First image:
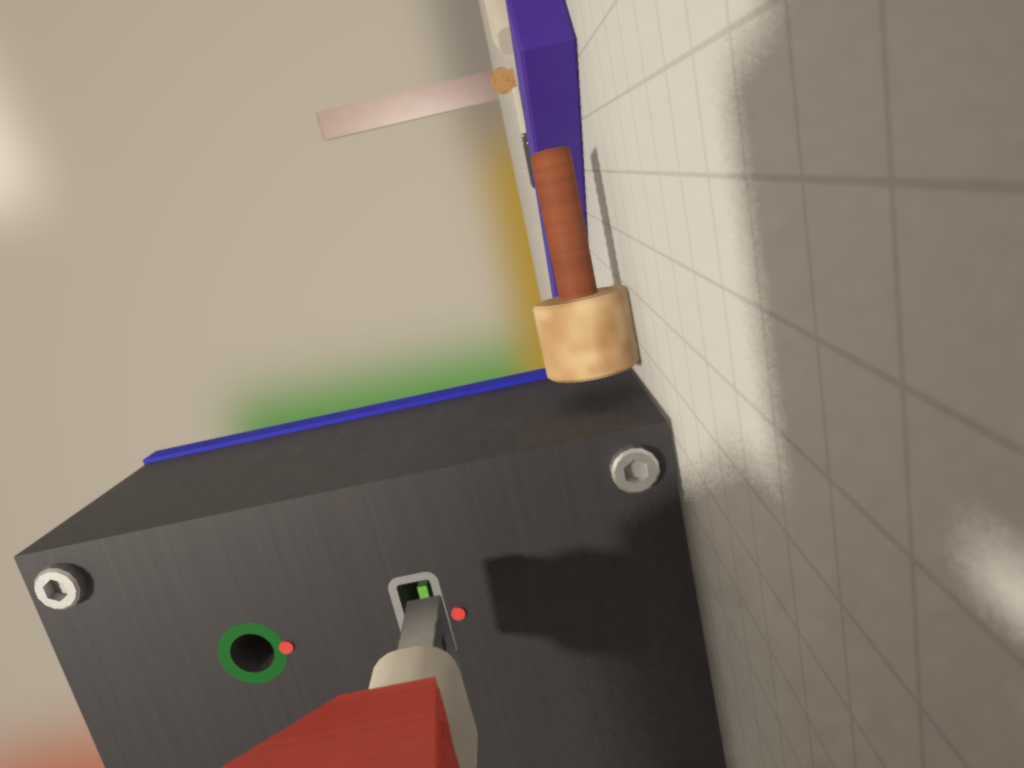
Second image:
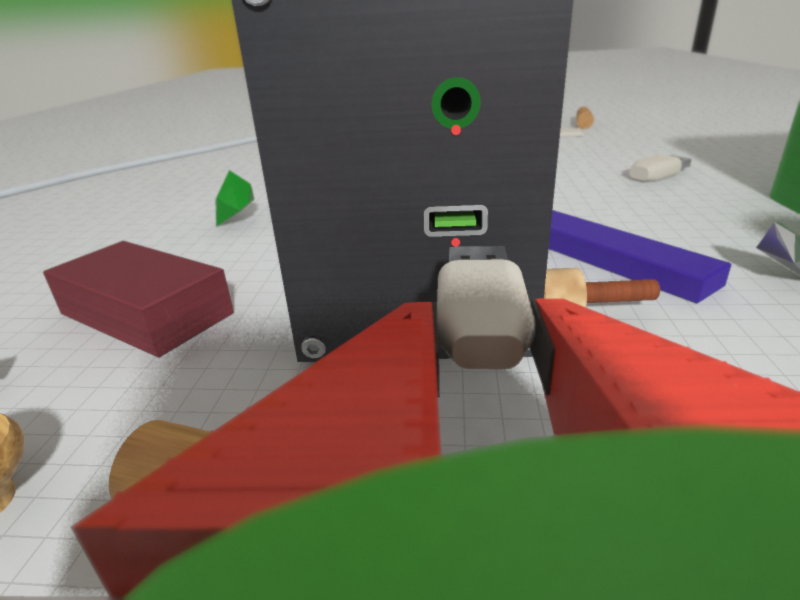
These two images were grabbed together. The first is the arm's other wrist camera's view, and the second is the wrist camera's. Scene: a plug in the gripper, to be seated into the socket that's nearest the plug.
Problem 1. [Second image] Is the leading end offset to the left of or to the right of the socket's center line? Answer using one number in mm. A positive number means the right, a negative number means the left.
3.0

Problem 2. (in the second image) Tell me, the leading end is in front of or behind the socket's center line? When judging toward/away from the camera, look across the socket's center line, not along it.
Behind

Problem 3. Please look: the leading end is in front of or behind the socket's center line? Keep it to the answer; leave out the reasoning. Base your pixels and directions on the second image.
Behind

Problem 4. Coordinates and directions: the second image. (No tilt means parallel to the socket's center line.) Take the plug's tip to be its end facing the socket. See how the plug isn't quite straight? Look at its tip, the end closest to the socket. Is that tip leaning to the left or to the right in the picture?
Right
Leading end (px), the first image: (435,636)
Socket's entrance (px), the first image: (423,619)
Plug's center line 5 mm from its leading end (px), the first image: (431,662)
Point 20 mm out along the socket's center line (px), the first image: (402,716)
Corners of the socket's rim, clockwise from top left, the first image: (395,585), (429,578), (449,653), (417,659)
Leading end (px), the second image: (476,255)
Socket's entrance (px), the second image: (455,221)
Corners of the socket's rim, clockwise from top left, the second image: (428,211), (482,209), (482,230), (429,231)
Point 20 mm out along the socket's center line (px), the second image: (462,256)
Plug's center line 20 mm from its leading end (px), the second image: (481,300)
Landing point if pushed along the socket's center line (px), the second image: (471,236)
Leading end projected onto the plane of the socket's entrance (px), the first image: (443,591)
